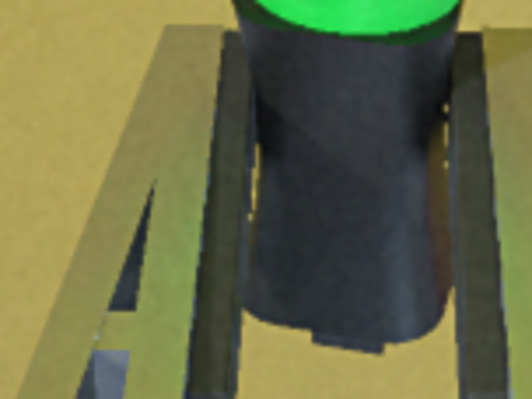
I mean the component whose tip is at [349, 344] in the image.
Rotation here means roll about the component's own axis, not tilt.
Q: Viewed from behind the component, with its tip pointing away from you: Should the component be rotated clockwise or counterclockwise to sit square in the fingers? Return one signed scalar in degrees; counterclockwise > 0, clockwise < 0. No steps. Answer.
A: 13
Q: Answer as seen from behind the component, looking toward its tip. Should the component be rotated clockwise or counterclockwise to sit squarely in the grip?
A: Counterclockwise
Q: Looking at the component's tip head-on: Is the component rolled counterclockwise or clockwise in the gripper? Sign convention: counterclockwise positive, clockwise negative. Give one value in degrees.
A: 13
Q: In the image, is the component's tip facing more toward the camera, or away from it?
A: Away
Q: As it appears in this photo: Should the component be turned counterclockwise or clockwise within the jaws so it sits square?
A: Counterclockwise
